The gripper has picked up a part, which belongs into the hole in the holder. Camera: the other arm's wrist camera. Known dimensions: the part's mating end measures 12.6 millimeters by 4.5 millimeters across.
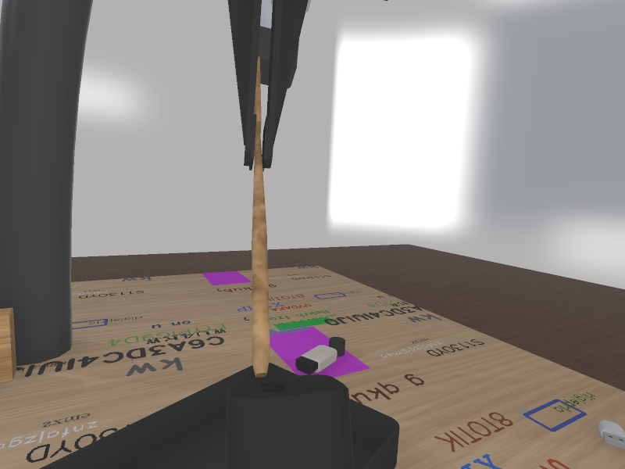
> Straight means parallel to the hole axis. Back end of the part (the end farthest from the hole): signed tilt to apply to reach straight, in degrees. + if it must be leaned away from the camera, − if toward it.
-17°
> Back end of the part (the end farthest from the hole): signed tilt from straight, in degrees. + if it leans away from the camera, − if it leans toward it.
17°
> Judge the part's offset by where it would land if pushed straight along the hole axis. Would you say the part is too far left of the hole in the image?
Yes
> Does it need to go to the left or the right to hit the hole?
right
